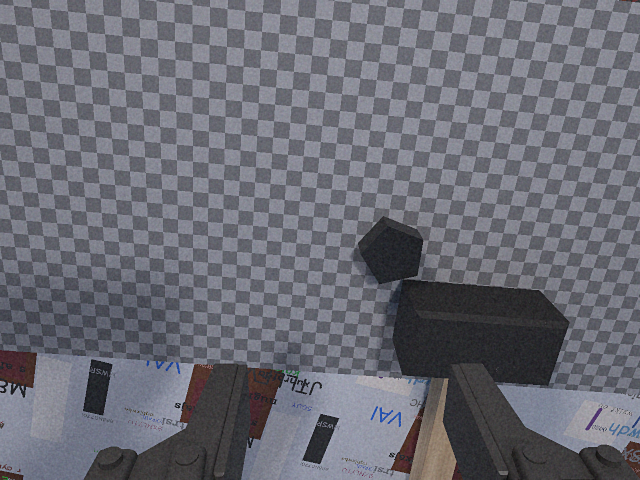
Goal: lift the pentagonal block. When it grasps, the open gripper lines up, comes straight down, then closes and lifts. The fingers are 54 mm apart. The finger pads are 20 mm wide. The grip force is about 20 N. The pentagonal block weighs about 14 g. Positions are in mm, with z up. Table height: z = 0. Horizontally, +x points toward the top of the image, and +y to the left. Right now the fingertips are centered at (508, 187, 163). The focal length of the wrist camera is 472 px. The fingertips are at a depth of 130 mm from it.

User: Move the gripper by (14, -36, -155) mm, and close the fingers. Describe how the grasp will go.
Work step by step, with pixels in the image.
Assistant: Open fingertips: (345, 189) and (439, 189)
Their height above the table: 8 mm
Way in: clear.
Between the pads: nothing. They close 9 mm to the side of it.
Answer: The fingers miss it, and close on air.

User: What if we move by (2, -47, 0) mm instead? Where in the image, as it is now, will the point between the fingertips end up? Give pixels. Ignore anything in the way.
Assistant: (518, 384)

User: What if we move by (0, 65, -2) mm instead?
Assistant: (113, 390)
